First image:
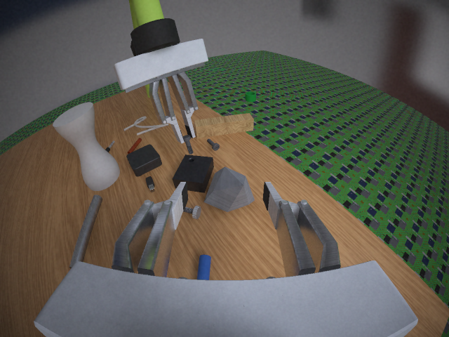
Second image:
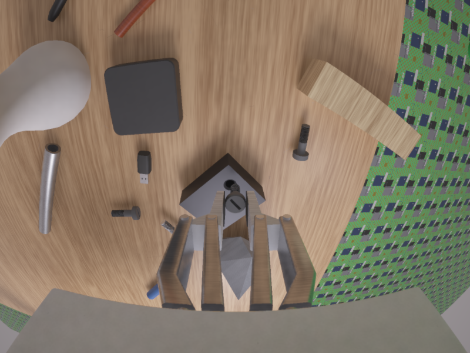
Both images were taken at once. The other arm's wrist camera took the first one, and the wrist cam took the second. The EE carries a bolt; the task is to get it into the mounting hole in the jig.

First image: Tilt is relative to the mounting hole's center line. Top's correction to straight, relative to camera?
11° toward the camera.

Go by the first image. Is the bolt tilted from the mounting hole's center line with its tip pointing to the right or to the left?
Right

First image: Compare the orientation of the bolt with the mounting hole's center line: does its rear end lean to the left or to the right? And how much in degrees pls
Left, 8°

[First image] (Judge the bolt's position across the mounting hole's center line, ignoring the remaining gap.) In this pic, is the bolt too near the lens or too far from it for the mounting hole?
Too far

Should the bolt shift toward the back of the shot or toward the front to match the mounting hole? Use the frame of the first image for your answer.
Toward the front
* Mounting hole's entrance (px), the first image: (191, 159)
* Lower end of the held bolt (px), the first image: (191, 153)
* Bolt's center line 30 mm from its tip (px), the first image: (186, 137)
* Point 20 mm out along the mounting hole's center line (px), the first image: (189, 150)
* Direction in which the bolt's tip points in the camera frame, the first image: [0.21, 0.81, 0.54]
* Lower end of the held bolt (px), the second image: (235, 188)
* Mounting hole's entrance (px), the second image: (230, 184)
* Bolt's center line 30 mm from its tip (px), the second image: (235, 203)
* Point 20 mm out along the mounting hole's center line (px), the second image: (231, 198)
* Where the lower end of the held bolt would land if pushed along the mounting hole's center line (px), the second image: (234, 181)
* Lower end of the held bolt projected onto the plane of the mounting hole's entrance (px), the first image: (192, 157)

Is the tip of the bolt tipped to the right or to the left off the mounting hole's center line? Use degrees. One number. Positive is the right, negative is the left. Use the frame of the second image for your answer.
2

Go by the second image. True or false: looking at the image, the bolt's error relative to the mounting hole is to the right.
True
